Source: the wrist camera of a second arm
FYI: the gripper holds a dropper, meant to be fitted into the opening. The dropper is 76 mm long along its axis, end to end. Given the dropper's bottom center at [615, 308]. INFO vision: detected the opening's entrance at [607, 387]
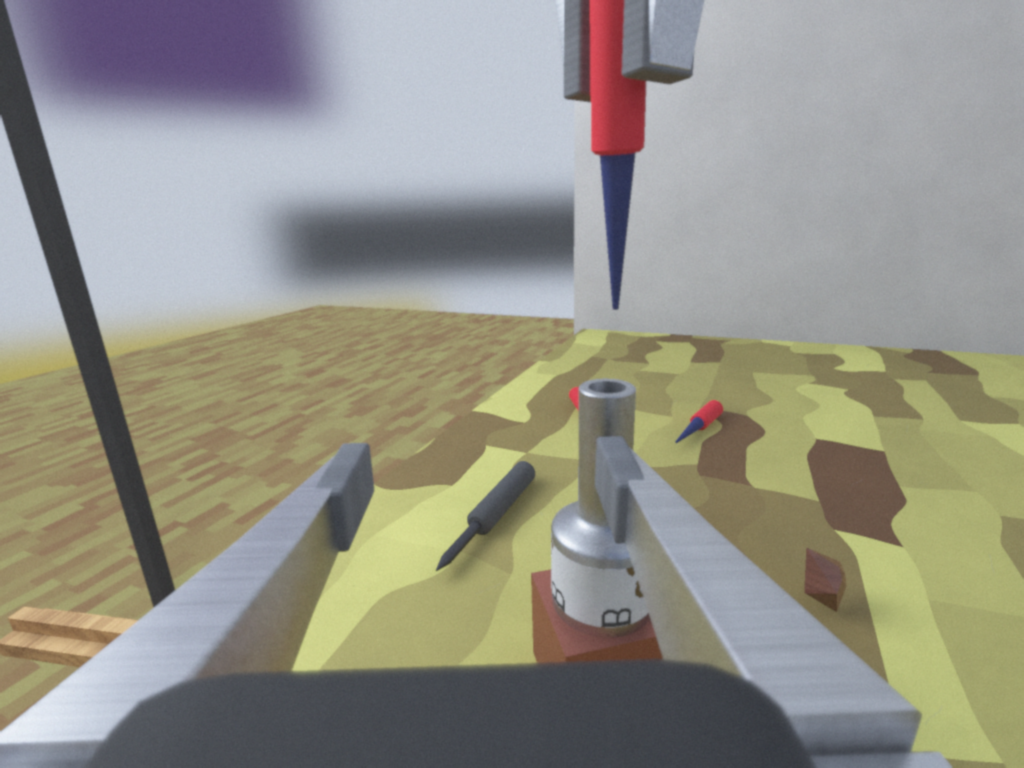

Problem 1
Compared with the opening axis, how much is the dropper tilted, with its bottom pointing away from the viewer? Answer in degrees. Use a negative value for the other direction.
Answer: 7
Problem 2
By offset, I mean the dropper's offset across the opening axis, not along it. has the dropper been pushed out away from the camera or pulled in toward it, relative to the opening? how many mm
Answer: pushed out away from the camera, 4 mm
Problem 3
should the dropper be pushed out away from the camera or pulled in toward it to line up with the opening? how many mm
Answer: pulled in toward the camera, 4 mm
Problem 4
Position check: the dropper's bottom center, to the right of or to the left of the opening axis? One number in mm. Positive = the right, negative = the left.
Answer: 2
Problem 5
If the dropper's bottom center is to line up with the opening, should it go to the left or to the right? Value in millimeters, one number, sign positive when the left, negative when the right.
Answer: 2
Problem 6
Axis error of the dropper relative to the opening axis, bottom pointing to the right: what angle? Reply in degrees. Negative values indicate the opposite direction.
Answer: 1
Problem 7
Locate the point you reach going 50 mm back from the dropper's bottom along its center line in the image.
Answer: [618, 106]
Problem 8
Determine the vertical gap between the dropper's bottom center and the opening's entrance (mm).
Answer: 22 mm
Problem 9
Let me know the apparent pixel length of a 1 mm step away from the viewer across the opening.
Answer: 1.1
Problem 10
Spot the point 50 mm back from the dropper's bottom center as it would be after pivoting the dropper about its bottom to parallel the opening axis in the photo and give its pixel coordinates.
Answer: [621, 108]
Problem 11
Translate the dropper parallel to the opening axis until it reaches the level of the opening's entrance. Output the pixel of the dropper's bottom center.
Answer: [613, 382]
